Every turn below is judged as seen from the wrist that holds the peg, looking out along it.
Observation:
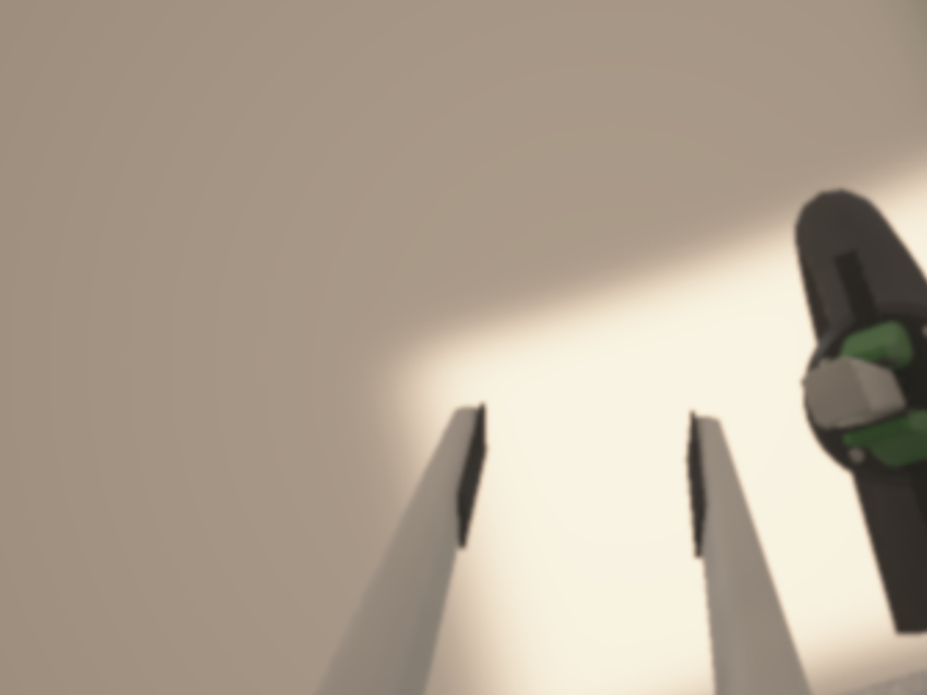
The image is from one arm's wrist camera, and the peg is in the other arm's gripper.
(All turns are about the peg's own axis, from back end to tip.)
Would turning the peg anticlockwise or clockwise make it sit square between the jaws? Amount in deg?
4° anticlockwise
